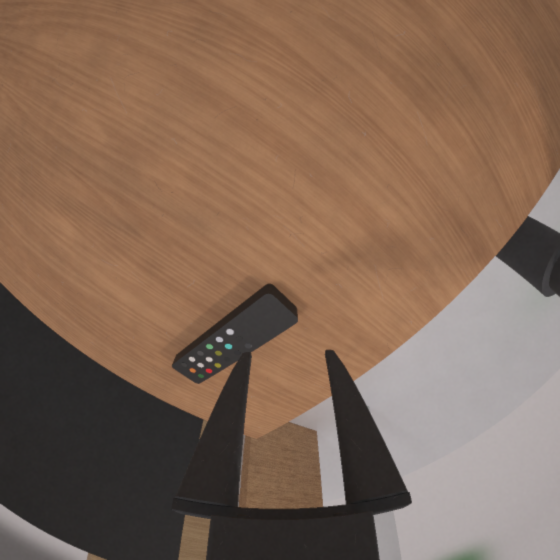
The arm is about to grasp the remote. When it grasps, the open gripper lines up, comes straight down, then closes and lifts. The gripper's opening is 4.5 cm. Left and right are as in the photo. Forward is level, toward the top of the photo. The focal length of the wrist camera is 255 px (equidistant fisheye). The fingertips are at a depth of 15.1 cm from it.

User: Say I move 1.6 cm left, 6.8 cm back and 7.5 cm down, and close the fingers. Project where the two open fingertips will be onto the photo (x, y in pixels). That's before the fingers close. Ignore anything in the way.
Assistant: (246, 346) and (291, 345)

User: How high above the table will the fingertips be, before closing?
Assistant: 1.1 cm

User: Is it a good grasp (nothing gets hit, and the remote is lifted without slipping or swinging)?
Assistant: No
